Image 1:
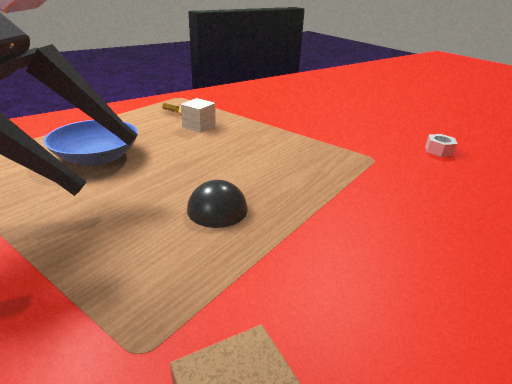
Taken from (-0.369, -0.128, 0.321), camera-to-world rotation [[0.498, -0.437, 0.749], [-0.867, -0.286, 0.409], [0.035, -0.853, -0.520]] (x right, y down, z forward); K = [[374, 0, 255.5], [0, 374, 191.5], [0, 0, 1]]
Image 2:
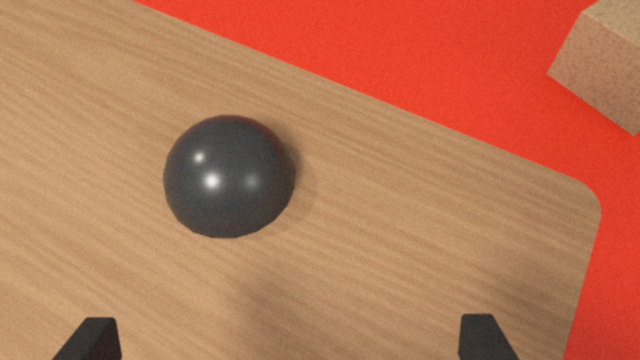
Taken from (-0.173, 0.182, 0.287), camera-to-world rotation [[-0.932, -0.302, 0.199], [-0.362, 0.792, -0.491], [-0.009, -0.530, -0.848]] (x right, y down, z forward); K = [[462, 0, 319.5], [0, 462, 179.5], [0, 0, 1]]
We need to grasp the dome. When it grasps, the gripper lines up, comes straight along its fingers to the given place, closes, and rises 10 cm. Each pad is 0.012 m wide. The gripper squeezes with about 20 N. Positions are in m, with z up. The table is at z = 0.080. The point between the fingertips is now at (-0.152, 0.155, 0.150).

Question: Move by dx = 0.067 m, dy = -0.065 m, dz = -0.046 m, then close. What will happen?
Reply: It slips out of the fingers as they lift.
